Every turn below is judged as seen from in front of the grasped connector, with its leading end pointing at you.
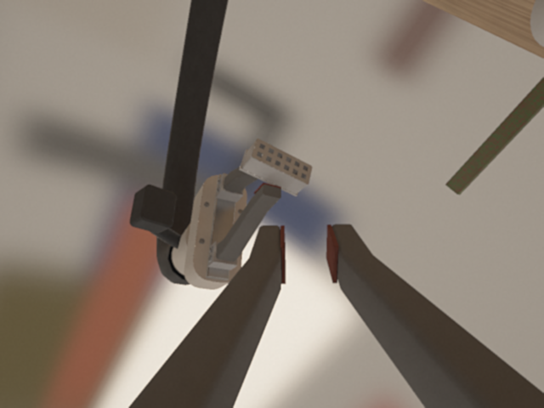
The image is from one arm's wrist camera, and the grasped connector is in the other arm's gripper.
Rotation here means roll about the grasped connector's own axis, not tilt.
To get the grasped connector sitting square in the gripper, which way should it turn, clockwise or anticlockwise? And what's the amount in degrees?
Anticlockwise, 12°
